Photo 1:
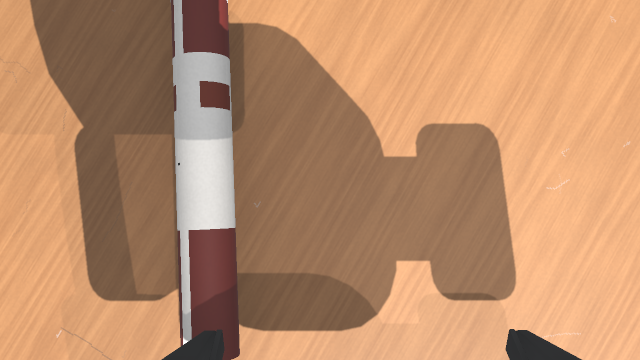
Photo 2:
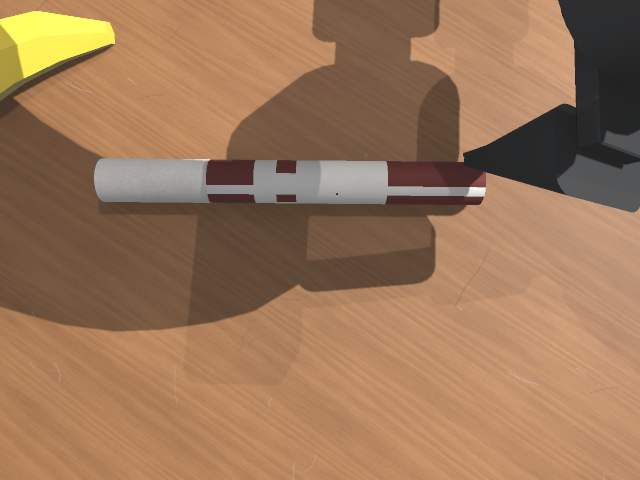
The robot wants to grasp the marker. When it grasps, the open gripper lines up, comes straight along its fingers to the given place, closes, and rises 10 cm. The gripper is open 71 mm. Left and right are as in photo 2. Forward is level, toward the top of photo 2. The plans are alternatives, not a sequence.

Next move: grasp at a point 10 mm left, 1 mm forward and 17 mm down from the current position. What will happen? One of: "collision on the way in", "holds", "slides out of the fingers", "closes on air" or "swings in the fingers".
collision on the way in

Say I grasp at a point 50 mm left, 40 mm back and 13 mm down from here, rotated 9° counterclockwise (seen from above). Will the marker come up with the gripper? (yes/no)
yes

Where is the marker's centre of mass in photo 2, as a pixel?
(290, 181)
